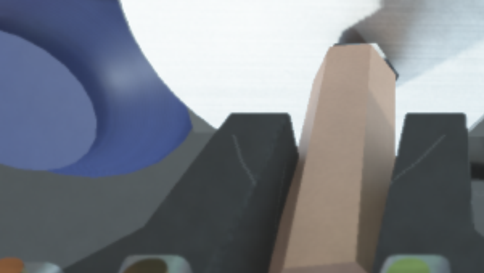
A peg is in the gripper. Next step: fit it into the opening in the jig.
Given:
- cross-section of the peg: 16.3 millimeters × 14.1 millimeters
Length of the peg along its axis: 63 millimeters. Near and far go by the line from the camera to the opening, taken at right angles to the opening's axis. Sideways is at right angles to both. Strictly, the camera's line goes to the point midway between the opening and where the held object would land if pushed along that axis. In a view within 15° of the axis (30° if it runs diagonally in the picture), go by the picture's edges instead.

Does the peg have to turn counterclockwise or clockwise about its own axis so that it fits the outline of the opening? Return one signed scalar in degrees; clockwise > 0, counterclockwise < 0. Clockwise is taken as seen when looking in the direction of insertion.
1
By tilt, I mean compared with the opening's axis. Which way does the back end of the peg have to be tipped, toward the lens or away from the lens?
Away from the lens
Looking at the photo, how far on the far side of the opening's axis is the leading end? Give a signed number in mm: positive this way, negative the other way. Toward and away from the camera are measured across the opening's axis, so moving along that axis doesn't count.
-1.6
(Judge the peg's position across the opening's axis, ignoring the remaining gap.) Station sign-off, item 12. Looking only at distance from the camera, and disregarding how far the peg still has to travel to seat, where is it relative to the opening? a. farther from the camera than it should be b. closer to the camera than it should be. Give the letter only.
b
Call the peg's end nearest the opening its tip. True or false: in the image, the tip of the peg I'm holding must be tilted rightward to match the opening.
True
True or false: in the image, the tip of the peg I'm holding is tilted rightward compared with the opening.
False
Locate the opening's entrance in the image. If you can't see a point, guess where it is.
(358, 74)
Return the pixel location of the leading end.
(354, 77)
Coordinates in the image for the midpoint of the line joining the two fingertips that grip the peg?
(356, 172)
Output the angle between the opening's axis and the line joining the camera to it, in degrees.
32
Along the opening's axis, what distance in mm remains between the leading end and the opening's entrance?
4.0 mm
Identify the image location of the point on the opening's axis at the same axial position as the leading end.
(355, 84)
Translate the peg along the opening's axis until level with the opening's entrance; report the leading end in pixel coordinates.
(358, 67)
